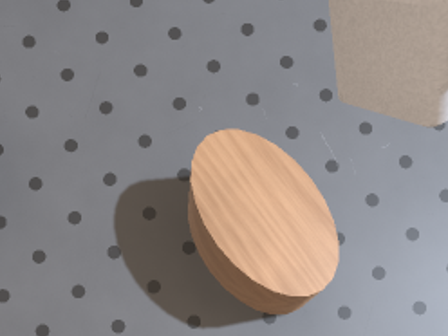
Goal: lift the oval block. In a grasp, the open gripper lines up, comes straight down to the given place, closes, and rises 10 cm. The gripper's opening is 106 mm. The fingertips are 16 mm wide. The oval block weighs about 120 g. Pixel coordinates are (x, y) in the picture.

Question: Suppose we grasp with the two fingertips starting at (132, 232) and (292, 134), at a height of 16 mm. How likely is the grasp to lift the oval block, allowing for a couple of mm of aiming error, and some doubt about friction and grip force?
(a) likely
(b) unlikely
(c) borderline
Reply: c
